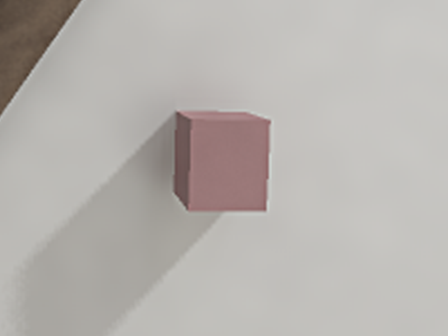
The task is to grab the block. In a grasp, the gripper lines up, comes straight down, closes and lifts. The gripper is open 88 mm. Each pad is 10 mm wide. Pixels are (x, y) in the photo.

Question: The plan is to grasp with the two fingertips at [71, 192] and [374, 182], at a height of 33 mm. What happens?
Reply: The fingers miss it, and close on air.
